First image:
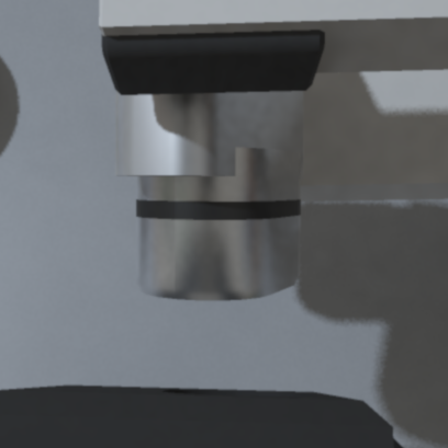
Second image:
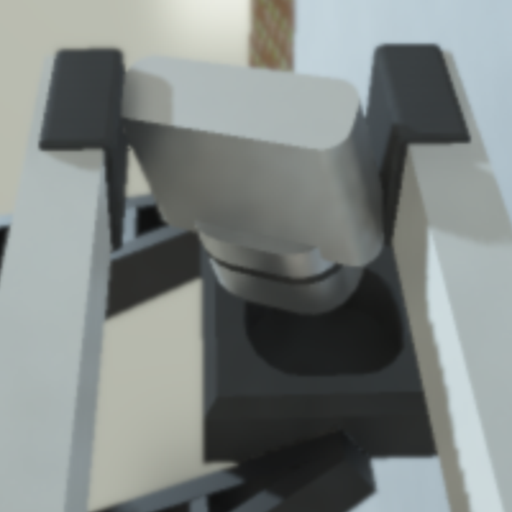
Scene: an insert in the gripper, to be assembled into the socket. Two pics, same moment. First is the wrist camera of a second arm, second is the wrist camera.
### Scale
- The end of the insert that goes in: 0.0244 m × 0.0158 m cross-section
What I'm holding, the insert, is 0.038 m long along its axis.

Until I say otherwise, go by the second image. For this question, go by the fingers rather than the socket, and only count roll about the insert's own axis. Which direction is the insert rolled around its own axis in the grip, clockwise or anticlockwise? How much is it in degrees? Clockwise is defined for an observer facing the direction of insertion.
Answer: 23 deg clockwise

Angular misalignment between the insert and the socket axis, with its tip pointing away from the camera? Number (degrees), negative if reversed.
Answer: +3

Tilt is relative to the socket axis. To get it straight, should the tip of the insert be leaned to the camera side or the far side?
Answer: Lean it 3° to the camera side.

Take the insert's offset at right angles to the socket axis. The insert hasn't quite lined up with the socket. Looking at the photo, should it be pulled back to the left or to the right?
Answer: It should be pulled back to the right.

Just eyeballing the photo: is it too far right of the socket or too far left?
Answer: It's too far left.

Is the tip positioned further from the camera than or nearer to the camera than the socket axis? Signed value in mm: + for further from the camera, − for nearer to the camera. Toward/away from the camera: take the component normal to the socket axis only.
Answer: +1

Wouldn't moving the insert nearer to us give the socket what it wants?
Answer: Yes

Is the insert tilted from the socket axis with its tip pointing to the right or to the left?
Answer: Right

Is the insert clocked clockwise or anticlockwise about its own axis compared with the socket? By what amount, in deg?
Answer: 23 deg clockwise

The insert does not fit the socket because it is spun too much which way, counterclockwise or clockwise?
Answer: clockwise
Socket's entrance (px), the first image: [238, 392]
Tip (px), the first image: [221, 285]
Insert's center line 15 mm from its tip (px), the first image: [221, 159]
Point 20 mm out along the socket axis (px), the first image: [238, 231]
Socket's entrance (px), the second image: [325, 317]
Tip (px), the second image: [288, 260]
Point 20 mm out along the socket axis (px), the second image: [335, 242]
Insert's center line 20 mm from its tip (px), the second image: [259, 181]
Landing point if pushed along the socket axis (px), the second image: [284, 304]
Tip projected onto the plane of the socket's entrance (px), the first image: [220, 393]

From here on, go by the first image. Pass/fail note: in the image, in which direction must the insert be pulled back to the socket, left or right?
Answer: Right

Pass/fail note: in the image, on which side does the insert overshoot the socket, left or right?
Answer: Left
